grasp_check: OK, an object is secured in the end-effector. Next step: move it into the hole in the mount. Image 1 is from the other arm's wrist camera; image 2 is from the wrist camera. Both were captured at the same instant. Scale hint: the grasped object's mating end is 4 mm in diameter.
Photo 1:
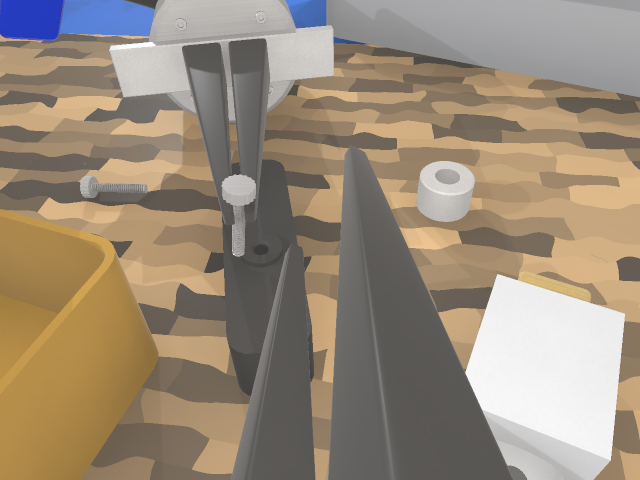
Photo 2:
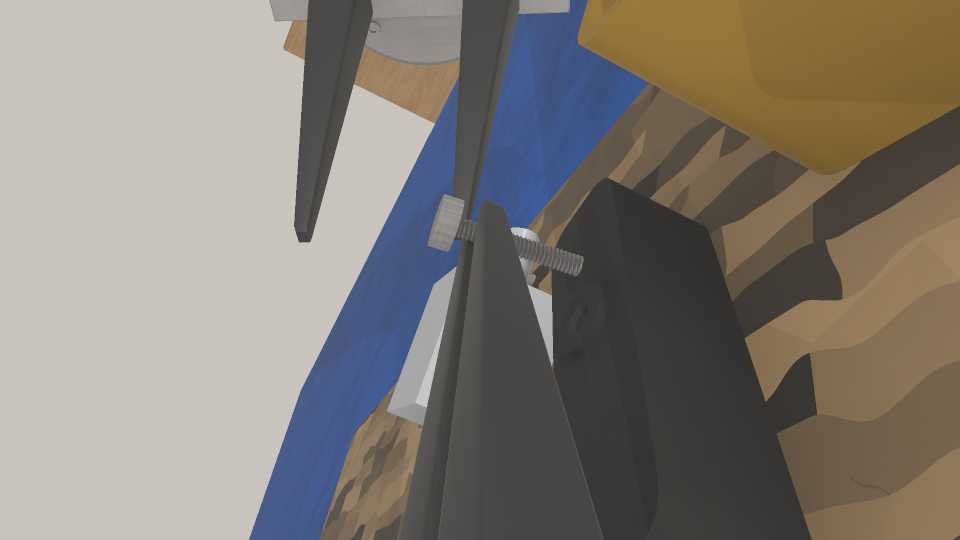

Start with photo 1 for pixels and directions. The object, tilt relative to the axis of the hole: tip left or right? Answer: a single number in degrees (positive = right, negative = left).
-8
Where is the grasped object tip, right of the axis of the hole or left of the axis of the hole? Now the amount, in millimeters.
left, 7 mm
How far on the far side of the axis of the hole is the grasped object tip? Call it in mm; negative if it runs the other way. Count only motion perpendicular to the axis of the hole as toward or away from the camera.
-4
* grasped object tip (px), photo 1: (238, 252)
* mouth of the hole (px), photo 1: (261, 247)
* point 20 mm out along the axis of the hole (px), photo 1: (254, 201)
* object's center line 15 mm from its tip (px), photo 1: (238, 217)
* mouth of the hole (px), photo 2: (578, 317)
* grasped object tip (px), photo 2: (579, 266)
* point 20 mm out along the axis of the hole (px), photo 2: (480, 274)
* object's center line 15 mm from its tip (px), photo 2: (501, 241)
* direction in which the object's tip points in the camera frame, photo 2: [0.94, 0.30, 0.14]
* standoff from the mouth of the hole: 4 mm
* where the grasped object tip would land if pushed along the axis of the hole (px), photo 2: (597, 274)
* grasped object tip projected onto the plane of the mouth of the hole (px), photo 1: (240, 260)
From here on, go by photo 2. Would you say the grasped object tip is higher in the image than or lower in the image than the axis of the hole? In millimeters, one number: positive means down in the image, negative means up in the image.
-9
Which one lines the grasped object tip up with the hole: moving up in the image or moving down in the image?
down
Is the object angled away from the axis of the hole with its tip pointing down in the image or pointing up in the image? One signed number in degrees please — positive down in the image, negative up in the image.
-7
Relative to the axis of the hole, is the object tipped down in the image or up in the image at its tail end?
down
